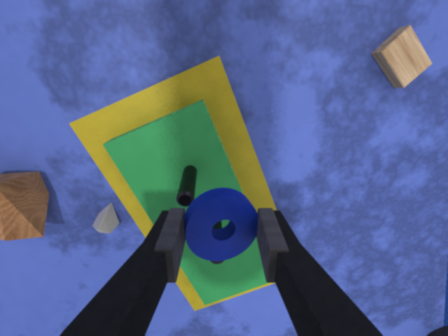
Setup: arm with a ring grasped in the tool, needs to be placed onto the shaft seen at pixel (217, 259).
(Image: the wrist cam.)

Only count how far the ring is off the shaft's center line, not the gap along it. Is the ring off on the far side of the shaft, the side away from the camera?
No
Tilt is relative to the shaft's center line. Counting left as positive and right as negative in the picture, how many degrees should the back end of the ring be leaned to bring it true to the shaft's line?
10.5°
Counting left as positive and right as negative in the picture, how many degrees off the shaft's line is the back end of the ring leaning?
-10.5°
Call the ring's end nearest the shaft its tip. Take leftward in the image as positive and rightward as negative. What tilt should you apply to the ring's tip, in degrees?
-10.5°
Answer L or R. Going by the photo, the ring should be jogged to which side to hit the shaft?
L
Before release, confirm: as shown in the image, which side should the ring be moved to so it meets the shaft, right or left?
Left
